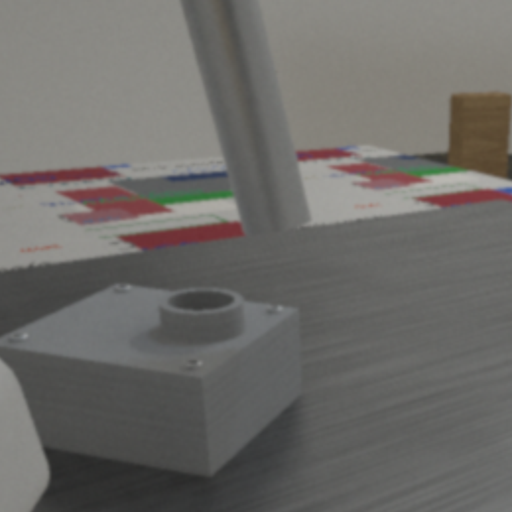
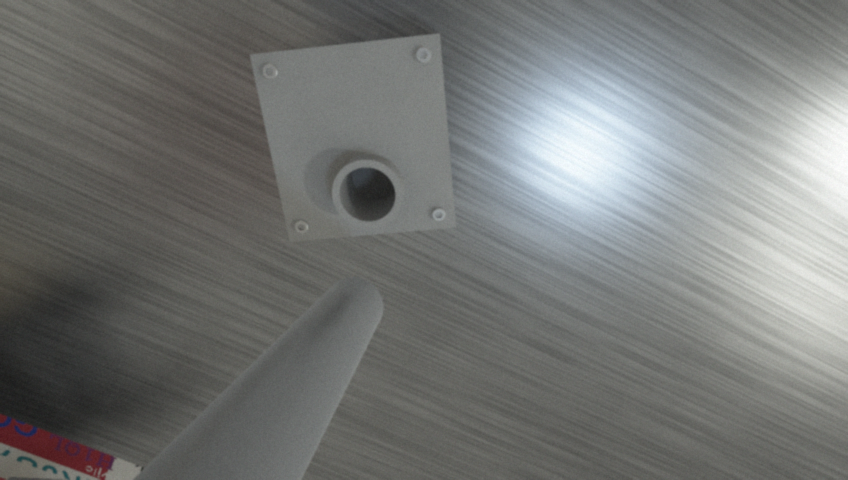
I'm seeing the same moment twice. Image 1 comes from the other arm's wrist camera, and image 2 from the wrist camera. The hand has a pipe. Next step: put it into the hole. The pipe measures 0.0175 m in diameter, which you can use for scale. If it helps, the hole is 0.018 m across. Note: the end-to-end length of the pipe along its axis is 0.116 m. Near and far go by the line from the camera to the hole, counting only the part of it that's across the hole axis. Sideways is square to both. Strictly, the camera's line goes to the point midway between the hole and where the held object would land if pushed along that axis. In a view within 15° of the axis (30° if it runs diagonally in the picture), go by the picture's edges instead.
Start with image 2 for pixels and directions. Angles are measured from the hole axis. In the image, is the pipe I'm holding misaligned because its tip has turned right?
Yes
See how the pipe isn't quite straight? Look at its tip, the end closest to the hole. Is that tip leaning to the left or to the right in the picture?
Right
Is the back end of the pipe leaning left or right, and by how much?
Left, 7°
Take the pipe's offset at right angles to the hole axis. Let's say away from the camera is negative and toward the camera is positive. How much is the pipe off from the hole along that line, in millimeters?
-25.6 mm
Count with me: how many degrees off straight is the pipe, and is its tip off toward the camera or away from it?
11 degrees, away from the camera.
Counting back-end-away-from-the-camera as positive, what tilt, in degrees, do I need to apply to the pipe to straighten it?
11 degrees
